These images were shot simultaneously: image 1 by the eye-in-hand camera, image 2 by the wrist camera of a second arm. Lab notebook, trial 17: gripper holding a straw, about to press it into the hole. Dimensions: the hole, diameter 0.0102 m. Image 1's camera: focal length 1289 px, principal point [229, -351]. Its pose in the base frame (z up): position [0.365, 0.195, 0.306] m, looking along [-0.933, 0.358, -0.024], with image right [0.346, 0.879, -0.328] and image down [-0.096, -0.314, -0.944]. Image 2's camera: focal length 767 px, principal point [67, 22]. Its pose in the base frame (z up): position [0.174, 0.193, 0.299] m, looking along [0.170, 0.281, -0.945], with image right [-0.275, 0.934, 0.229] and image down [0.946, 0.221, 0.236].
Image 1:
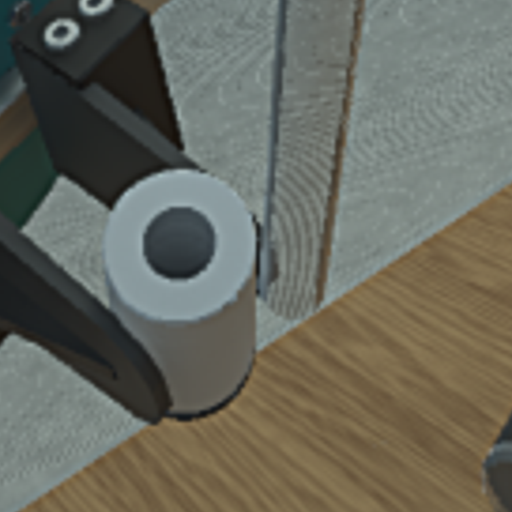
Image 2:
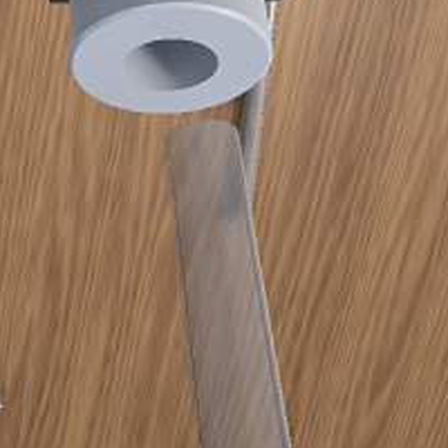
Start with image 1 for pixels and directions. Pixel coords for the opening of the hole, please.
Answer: [179, 242]

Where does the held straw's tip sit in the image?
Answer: [292, 285]

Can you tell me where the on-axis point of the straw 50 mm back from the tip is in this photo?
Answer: [314, 69]

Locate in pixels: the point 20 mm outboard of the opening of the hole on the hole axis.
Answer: [174, 170]

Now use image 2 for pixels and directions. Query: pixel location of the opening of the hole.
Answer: [169, 66]

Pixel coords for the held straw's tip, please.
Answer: [200, 137]

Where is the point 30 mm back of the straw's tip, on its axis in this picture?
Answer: [238, 410]

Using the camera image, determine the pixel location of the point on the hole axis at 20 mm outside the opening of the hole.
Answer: [182, 253]

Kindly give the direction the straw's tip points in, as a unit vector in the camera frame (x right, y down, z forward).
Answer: [-0.02, -0.81, 0.58]

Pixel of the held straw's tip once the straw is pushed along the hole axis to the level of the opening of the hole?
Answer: [200, 134]

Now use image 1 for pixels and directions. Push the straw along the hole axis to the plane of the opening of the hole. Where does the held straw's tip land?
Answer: [291, 286]

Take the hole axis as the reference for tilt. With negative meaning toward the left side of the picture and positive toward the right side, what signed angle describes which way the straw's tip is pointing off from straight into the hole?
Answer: -1.5°

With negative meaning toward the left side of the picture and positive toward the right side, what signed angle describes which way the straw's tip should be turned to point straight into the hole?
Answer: +1.5°

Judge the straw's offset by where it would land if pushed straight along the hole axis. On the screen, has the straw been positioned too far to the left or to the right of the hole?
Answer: It has been positioned too far to the right.

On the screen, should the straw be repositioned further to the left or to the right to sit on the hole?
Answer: It should be repositioned further to the left.

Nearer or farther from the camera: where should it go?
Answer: farther

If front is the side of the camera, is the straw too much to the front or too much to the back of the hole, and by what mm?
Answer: Too much to the front, 6.0 mm.

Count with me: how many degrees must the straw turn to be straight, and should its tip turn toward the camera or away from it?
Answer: 1.7 degrees, away from the camera.

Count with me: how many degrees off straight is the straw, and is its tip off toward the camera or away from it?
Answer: 1.7 degrees, toward the camera.

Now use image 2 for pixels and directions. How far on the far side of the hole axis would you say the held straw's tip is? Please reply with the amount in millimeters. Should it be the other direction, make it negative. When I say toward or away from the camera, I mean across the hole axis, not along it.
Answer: 16.1
